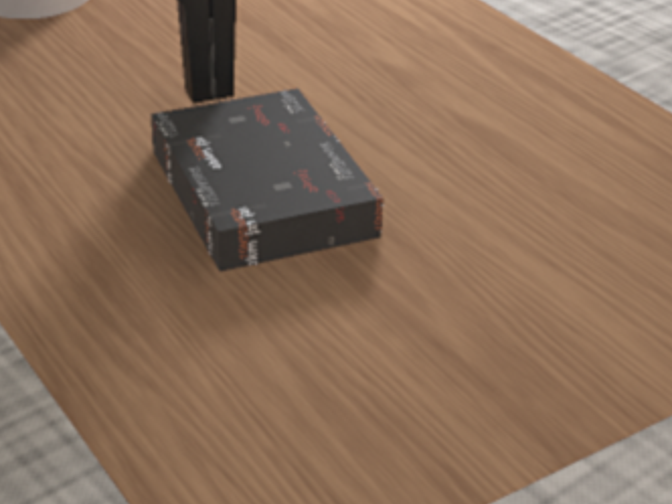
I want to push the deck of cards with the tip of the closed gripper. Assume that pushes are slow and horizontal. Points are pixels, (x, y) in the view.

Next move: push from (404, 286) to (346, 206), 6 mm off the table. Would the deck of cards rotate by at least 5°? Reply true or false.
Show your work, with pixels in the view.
In the view, it goes mostly up.
The center of mass is at (261, 173). Projected to the push's height, it's at (261, 179).
The push's line passes right of the center of mass.
Pushing up, right of the center of mass, turns it counterclockwise.
Answer: true
